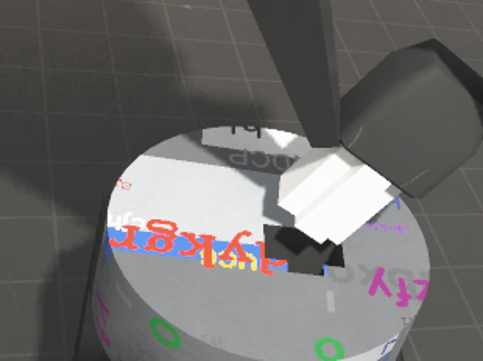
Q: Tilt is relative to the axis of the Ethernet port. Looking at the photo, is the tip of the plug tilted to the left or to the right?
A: To the left.
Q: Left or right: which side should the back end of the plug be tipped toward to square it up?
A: Left
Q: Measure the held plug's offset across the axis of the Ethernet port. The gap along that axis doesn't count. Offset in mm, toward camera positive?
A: -3.0 mm
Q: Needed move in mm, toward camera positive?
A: 3.0 mm
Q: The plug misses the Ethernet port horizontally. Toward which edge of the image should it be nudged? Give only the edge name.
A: right
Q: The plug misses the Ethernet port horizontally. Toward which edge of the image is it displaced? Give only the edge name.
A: left
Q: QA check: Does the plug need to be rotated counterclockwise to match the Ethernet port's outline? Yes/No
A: Yes
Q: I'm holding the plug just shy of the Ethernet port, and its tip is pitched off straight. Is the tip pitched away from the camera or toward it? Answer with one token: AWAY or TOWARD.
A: TOWARD
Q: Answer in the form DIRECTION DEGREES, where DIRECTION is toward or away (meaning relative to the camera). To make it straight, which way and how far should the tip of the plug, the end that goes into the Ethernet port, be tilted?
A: away 7
